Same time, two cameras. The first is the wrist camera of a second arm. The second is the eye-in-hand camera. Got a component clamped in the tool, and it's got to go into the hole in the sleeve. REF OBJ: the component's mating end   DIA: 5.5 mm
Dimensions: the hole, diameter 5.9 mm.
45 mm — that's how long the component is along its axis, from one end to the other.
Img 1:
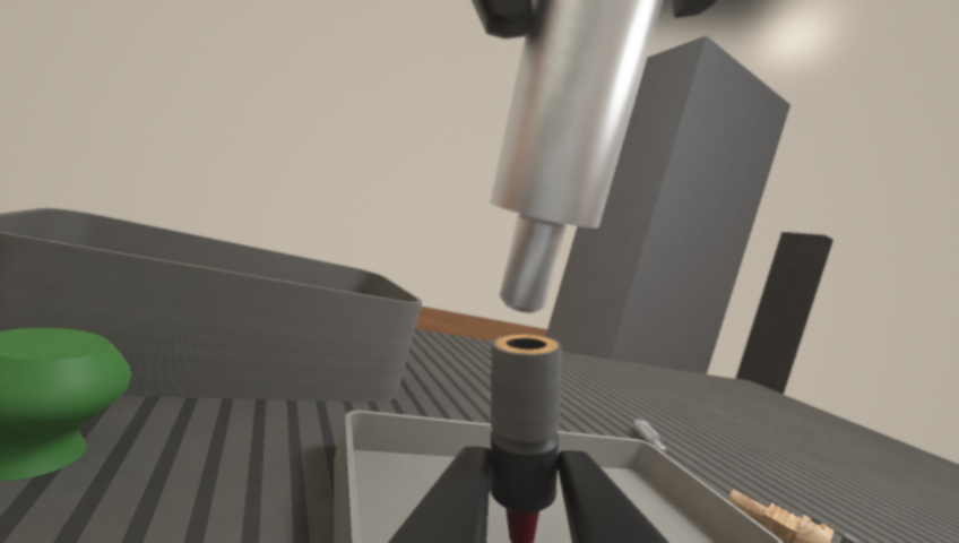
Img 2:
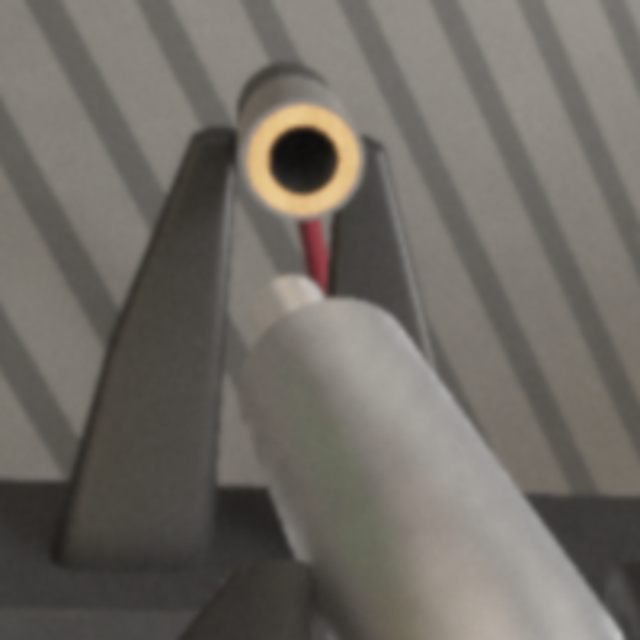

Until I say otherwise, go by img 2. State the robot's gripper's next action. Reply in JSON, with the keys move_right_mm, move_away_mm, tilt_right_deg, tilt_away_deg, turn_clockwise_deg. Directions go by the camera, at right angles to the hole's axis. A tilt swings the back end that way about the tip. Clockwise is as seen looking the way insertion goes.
{"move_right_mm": 4.1, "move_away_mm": -8.7, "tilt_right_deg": -9, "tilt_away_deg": -11, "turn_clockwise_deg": 0}
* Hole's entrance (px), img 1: (526, 343)
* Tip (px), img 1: (520, 306)
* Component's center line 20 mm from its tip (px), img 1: (564, 129)
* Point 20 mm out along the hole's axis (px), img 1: (529, 200)
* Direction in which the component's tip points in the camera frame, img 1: [-0.20, 0.95, 0.25]
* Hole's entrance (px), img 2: (303, 160)
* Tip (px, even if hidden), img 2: (284, 304)
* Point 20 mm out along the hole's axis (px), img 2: (327, 230)
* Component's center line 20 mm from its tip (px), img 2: (370, 462)
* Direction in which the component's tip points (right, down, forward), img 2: [-0.27, -0.27, 0.93]
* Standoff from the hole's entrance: 7 mm
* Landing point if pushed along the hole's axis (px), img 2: (278, 273)
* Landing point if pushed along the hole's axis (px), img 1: (519, 367)
